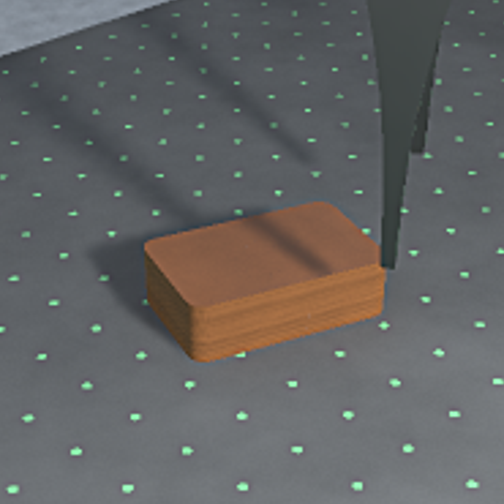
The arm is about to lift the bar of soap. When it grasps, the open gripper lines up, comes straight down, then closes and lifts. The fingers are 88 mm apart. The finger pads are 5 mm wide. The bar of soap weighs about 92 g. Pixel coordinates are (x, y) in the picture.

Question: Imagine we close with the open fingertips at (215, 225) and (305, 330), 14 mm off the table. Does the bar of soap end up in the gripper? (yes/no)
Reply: yes
